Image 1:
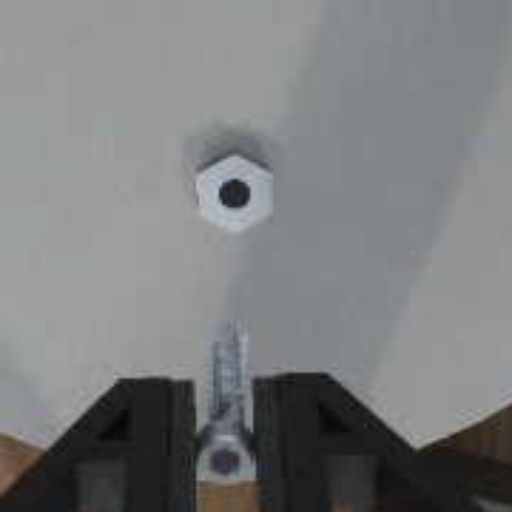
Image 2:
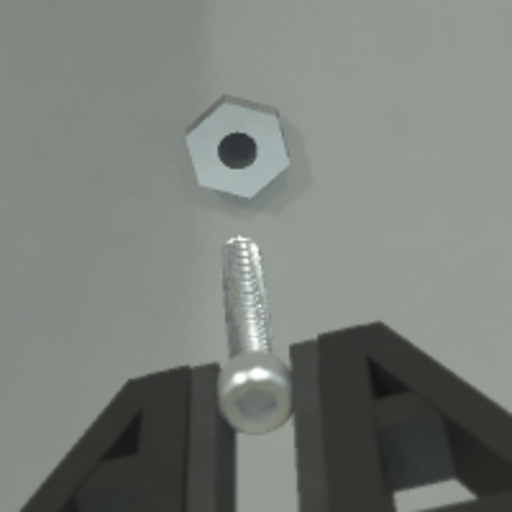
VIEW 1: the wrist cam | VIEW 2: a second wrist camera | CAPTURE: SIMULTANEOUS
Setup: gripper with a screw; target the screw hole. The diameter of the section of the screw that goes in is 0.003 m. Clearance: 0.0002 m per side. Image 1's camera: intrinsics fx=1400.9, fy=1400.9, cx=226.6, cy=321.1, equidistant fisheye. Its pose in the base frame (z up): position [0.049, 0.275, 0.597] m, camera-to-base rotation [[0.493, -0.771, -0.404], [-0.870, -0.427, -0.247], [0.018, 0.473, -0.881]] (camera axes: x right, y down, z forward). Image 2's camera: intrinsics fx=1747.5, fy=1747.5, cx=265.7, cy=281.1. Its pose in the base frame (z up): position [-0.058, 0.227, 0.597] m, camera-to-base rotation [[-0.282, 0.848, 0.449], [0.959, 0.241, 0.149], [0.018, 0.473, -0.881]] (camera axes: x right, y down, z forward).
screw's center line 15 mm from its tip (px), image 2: (252, 361)
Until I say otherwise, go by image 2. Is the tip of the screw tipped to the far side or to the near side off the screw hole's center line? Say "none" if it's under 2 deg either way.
none
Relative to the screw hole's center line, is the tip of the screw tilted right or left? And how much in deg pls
left, 3 deg
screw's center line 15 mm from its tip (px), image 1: (226, 426)
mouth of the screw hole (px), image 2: (237, 151)
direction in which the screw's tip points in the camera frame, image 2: [-0.06, -0.47, 0.88]
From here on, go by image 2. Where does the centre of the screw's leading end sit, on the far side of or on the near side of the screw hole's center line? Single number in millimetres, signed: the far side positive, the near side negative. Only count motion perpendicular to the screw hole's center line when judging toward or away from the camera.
-3.3
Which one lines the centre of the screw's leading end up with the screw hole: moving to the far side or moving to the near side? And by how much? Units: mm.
far side, 3.3 mm
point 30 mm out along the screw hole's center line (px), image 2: (239, 326)
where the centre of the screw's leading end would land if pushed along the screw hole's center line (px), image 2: (239, 115)
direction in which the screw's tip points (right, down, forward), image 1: [0.03, -0.47, 0.88]
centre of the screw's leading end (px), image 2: (240, 254)
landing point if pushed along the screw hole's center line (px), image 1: (226, 221)
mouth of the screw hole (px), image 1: (234, 194)
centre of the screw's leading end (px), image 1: (230, 337)
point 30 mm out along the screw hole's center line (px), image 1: (242, 330)
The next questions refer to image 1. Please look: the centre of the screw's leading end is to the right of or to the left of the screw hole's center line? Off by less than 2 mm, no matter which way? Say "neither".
neither
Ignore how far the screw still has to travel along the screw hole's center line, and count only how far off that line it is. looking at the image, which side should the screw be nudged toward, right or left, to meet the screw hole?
right
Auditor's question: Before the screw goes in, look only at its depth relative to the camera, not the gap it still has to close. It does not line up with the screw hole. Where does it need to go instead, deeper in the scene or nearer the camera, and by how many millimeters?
Nearer the camera, 3.1 mm
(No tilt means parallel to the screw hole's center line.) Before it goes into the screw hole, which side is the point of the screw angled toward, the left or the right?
It's angled toward the right.
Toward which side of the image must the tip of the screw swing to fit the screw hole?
Left
